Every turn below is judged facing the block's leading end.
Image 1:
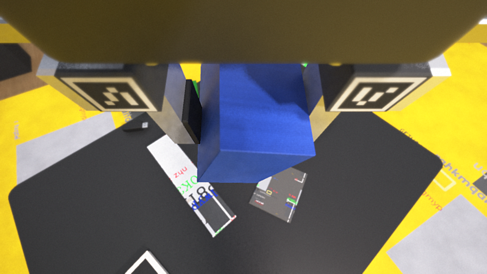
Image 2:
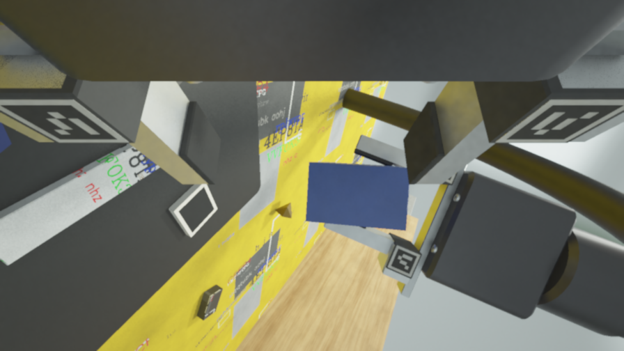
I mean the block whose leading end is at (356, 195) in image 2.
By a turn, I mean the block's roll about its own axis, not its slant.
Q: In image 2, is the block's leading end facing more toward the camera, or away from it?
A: Toward

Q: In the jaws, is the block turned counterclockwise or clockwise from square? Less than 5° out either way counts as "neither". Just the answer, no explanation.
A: Counterclockwise

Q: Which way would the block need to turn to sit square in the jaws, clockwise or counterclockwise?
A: Clockwise
